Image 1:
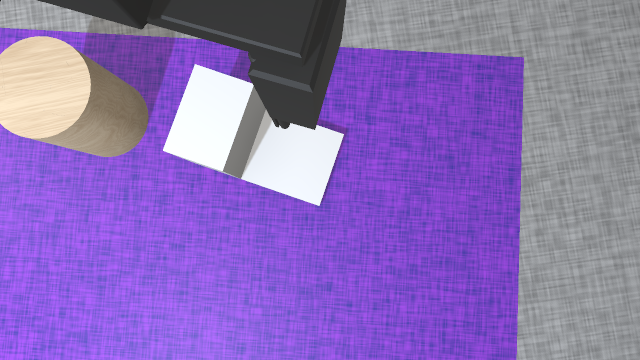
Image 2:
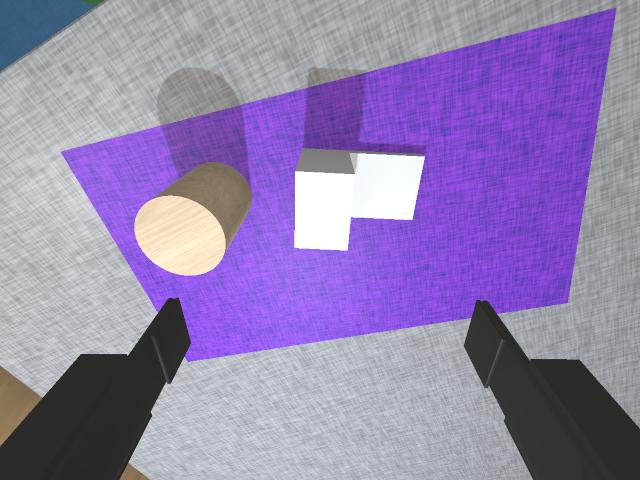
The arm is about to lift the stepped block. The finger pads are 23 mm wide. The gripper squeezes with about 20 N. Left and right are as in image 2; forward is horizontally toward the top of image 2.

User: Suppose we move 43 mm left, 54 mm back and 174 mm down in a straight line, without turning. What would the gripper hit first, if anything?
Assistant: The wooden cylinder
